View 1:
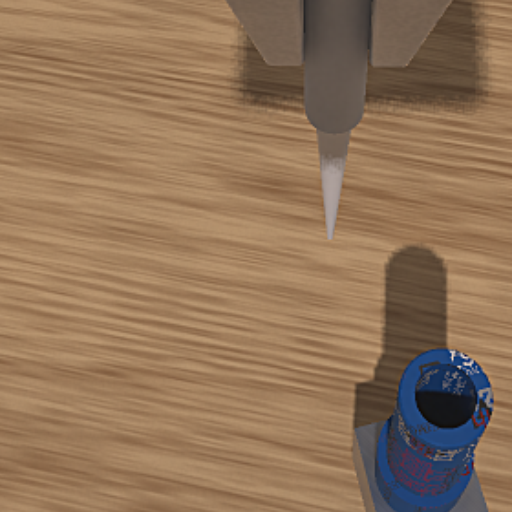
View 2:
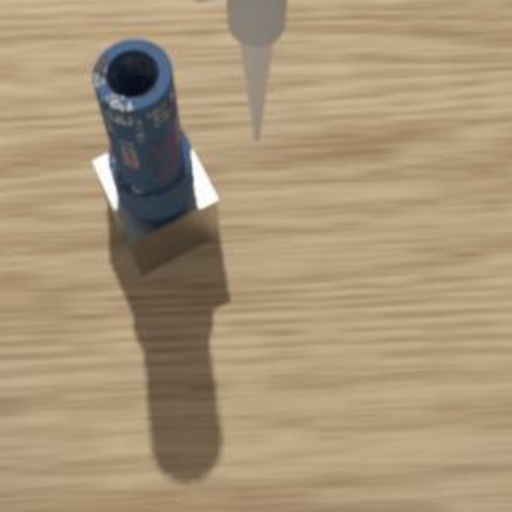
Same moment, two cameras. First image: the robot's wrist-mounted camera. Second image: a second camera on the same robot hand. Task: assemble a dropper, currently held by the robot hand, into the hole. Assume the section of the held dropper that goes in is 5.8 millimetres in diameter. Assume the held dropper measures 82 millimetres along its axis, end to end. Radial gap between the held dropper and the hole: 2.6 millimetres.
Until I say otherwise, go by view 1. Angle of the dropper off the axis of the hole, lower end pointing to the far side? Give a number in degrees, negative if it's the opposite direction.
-1
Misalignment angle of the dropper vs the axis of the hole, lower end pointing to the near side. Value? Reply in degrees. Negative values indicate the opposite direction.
1
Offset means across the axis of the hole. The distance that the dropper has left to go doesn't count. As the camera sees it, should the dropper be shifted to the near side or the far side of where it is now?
the near side
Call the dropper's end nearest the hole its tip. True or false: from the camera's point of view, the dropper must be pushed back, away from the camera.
False
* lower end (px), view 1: [330, 236]
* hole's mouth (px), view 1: [445, 395]
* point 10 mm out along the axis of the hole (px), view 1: [451, 379]
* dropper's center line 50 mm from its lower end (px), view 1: [335, 89]
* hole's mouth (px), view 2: [132, 73]
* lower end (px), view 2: [256, 138]
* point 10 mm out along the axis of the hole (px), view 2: [127, 50]
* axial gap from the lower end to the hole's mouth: 11.8 mm
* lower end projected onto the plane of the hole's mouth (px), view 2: [256, 162]
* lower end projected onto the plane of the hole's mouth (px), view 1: [330, 261]
